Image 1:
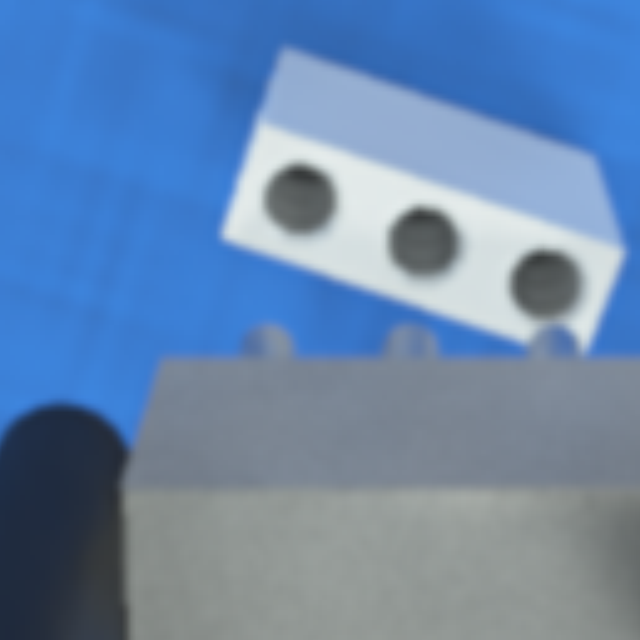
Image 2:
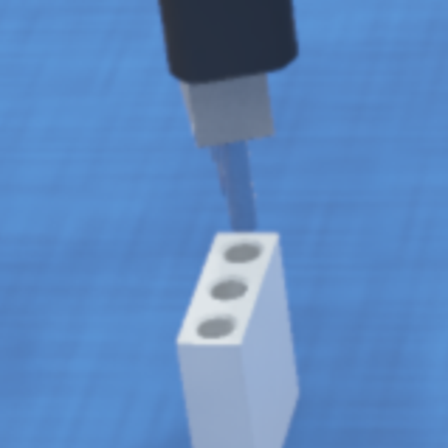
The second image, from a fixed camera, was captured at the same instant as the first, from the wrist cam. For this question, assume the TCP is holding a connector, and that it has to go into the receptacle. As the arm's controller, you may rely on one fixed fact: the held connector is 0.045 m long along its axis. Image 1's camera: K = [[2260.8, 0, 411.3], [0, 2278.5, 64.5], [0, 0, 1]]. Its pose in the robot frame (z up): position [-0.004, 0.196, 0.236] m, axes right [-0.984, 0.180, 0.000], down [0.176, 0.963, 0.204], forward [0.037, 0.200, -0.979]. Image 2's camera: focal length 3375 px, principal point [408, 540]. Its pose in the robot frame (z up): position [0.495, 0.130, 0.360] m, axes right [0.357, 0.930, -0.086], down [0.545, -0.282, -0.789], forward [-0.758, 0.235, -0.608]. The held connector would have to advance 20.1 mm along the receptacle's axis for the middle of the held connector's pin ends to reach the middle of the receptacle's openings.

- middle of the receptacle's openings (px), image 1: [423, 244]
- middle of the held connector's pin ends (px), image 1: [410, 351]
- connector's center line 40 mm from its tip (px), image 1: [411, 550]
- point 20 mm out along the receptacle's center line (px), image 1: [424, 312]
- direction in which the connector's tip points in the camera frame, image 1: [0.00, -0.20, 0.98]
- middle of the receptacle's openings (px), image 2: [228, 287]
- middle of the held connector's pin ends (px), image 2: [234, 191]
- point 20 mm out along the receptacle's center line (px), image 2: [214, 191]
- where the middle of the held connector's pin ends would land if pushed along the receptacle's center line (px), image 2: [247, 287]
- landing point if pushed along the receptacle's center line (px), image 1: [410, 279]

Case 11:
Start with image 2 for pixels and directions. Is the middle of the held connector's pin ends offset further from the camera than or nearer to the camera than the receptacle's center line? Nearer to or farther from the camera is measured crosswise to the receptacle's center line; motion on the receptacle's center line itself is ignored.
nearer

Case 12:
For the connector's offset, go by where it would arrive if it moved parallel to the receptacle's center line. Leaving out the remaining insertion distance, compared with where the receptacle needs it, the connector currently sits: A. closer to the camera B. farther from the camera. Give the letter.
A

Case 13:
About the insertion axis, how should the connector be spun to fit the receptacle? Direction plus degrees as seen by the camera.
CW 20°

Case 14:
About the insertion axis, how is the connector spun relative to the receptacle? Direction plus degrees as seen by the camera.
CCW 20°

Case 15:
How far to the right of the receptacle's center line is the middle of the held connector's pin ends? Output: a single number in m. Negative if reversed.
0.0034

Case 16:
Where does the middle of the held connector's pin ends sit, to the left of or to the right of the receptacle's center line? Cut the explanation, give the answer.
right

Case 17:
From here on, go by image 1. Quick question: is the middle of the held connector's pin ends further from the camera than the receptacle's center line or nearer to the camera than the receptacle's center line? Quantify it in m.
further, 0.0033 m

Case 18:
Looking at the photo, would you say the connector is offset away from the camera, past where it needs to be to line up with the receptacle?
Yes
